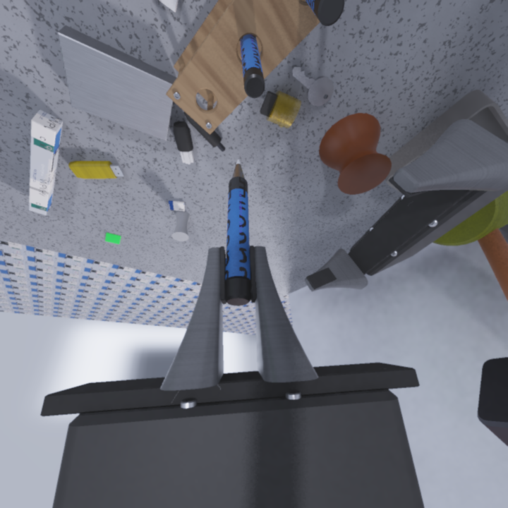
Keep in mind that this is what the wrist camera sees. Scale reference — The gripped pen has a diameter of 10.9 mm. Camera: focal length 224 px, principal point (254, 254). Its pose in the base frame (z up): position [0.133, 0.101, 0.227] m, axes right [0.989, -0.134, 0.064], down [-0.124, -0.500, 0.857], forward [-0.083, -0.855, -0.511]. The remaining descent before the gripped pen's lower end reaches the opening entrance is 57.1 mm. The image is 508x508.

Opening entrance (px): (206, 101)
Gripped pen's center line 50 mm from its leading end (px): (238, 221)
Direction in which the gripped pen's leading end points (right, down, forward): [-0.03, -0.85, 0.53]
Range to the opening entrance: 19.9 cm
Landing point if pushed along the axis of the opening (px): (236, 111)
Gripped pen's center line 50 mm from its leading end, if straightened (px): (241, 223)
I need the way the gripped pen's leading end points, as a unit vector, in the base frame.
[0.03, -0.03, -1.00]
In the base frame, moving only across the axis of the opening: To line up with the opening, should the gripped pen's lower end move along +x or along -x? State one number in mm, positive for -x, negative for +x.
19.7
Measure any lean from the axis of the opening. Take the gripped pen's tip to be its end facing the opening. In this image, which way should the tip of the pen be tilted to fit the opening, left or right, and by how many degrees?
Left, 2 degrees
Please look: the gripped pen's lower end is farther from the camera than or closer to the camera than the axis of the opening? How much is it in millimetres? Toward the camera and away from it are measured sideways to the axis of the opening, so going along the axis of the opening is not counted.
Farther, 4.5 mm
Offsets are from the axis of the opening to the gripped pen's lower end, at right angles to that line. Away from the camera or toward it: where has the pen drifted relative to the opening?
Away from it
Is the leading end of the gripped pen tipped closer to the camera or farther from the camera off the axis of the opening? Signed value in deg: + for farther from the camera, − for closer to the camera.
1
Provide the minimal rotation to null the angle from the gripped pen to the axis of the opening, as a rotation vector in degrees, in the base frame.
[2, 1, 0]
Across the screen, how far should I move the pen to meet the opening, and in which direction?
21.8 mm to the left
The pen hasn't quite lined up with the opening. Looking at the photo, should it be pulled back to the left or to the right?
It should be pulled back to the left.
